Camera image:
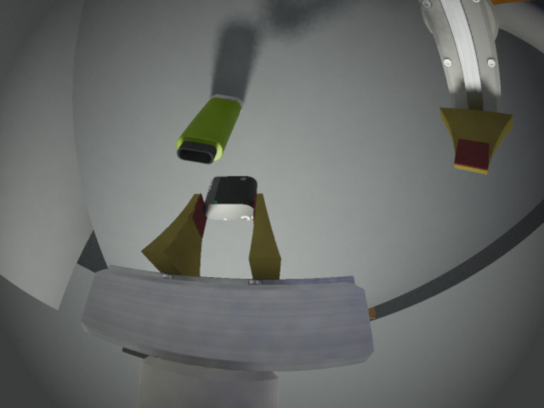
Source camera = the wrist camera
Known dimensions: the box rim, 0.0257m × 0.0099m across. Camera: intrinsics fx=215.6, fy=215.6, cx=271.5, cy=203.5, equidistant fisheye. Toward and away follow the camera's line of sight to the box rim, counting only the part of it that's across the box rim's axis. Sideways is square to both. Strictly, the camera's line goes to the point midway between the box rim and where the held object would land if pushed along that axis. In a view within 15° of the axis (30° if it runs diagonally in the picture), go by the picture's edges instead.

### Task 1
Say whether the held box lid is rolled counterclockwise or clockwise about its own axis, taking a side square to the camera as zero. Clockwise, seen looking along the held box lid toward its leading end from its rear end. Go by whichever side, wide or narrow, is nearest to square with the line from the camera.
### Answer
Counterclockwise
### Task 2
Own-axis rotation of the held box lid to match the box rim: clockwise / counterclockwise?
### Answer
Clockwise
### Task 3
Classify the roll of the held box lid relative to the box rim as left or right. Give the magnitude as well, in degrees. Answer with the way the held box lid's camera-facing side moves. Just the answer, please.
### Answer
13 degrees left
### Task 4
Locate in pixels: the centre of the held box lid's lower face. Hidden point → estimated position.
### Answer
[233, 183]
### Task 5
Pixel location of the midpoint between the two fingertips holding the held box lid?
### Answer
[229, 203]
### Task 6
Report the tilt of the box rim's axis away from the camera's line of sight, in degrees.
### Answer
40
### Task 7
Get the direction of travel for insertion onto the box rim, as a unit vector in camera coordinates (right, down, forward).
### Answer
[0.05, -0.73, 0.68]
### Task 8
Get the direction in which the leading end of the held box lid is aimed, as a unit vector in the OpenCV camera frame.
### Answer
[0.01, -0.74, 0.67]
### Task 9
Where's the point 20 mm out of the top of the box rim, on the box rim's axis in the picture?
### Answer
[184, 175]
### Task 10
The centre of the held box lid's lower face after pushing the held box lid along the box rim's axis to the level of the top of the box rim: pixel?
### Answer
[237, 170]
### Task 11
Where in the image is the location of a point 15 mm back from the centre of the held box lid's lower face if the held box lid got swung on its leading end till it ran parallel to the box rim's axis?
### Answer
[229, 201]
